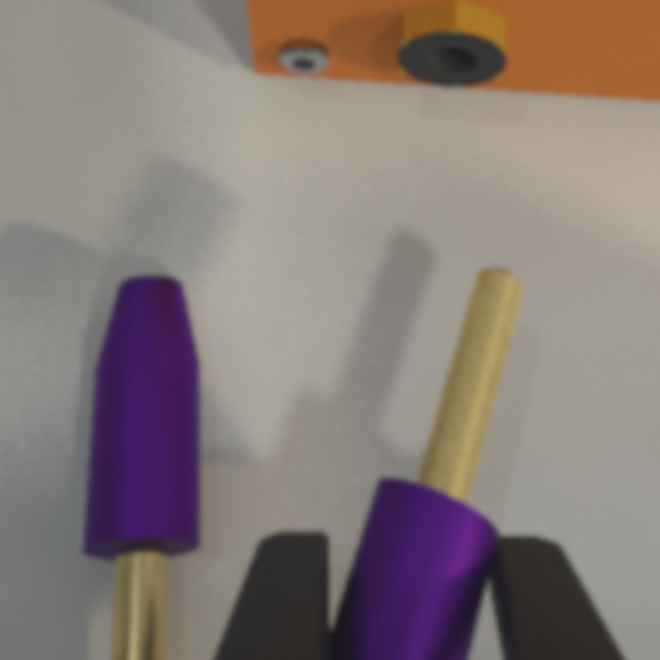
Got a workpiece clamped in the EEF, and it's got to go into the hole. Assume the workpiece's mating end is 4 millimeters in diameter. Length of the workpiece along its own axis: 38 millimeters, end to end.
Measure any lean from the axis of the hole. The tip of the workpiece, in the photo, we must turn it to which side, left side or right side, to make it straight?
left
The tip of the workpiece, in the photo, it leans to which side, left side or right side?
right
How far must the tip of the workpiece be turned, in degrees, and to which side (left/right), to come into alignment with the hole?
16 degrees, left
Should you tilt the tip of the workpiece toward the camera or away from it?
toward
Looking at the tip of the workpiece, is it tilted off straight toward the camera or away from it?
Away
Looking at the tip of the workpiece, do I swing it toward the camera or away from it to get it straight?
Toward
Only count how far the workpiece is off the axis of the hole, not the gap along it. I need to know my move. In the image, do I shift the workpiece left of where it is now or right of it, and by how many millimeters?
Left of it, 4.2 mm
